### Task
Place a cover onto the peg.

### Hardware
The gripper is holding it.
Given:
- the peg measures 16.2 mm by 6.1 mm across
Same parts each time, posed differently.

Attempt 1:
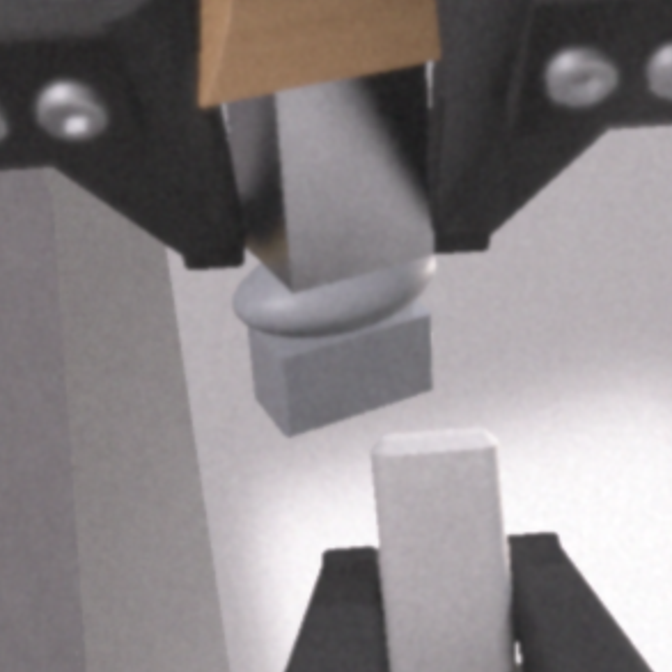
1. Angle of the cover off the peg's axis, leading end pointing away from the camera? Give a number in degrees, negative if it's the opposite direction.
22
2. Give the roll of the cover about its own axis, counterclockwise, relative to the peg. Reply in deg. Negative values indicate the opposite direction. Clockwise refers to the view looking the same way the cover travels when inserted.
25
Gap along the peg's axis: 5 mm

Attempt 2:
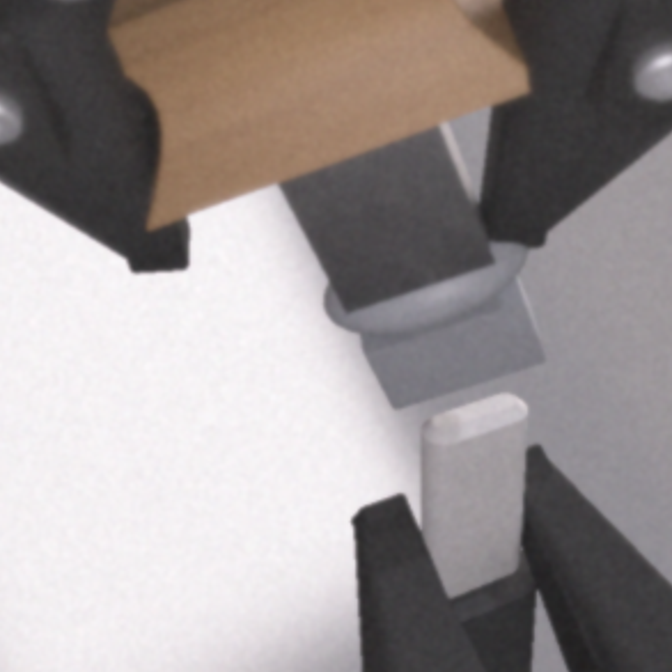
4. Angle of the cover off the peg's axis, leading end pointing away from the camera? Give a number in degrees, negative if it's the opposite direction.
13
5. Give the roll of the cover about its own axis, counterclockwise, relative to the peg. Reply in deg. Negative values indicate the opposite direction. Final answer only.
-24
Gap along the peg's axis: 9 mm

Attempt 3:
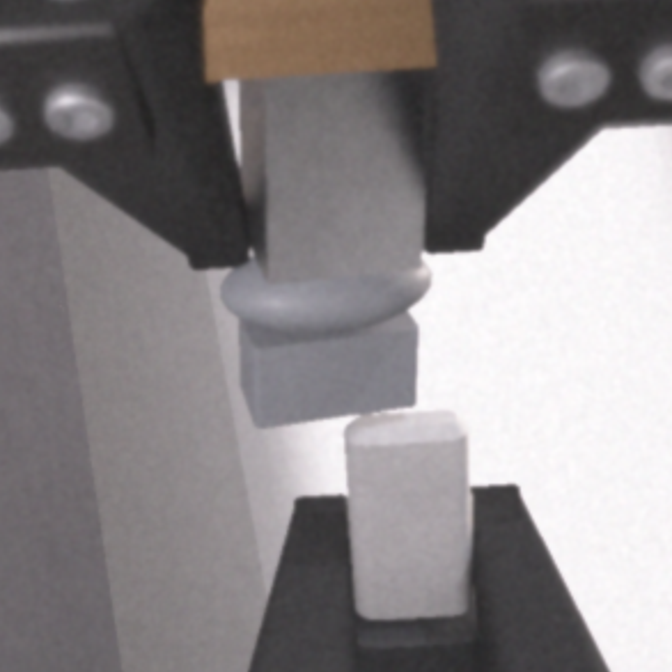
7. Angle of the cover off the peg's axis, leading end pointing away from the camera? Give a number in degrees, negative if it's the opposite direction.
-1
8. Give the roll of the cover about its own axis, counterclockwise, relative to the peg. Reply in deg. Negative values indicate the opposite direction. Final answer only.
14
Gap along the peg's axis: 2 mm

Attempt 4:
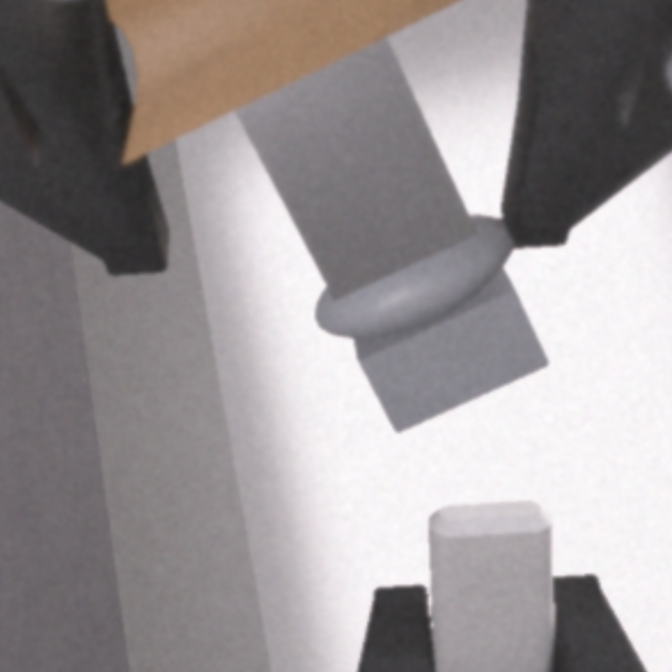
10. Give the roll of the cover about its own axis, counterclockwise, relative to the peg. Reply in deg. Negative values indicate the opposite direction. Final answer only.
2
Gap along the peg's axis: 17 mm

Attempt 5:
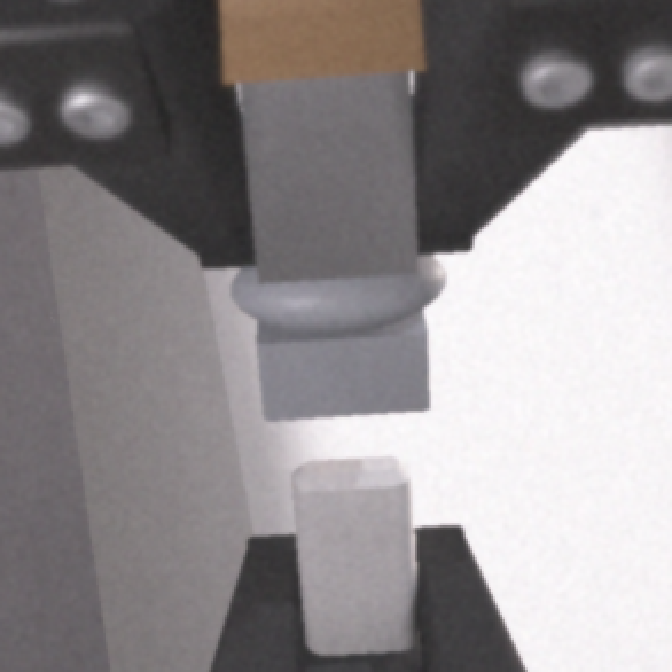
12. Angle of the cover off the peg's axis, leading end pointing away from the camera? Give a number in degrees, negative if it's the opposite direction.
0
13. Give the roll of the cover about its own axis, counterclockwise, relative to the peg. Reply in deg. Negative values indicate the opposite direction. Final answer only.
0
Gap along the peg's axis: 11 mm

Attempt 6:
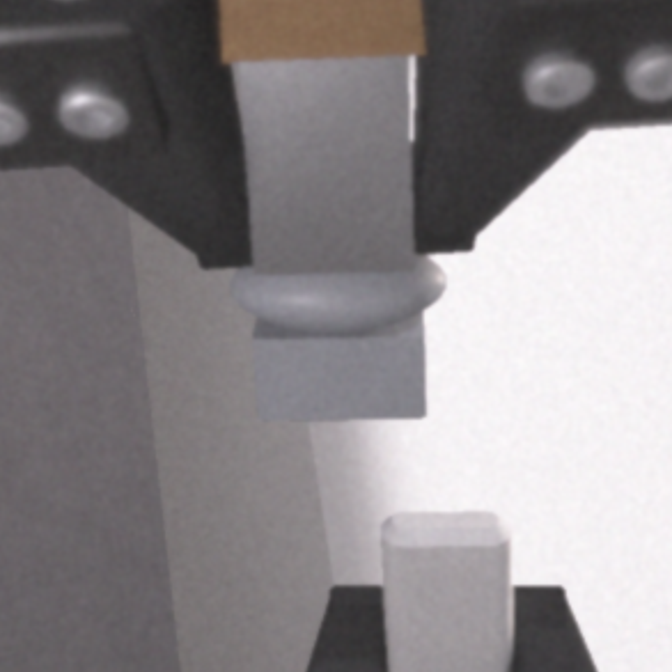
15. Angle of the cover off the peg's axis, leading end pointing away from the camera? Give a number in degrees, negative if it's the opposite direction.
-4
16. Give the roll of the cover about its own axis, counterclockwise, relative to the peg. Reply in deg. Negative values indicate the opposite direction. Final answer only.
1
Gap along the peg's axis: 11 mm

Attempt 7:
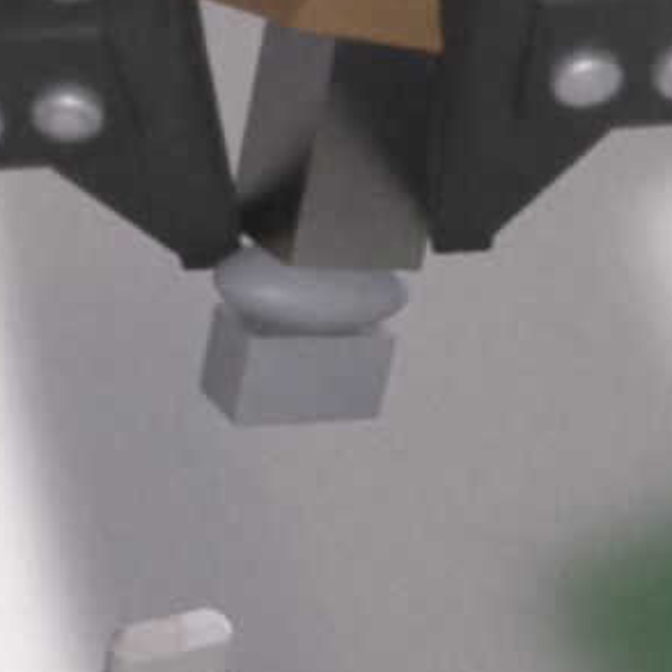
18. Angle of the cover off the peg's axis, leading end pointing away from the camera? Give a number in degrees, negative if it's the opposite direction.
0
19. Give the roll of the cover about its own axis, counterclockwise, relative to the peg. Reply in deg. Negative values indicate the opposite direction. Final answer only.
-3
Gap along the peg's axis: 27 mm

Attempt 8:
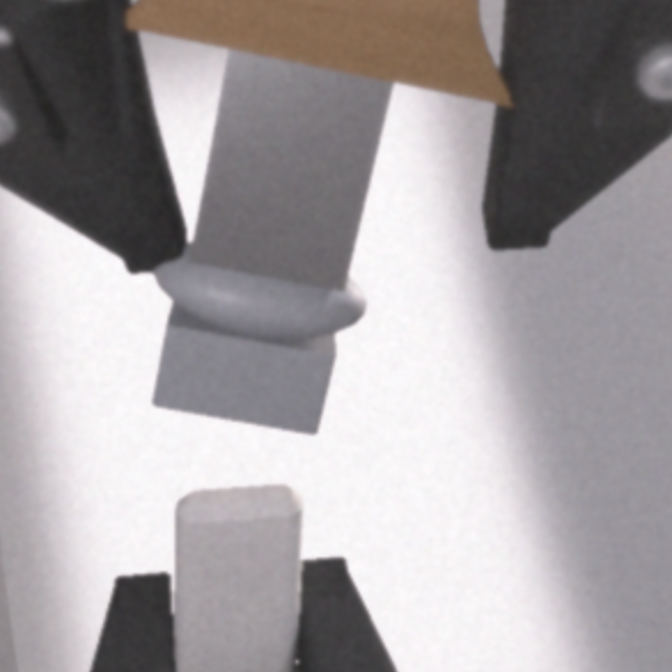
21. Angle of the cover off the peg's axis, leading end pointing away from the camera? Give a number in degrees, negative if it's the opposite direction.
-2
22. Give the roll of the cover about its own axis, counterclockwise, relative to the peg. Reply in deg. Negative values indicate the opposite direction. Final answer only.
-10
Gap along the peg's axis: 8 mm
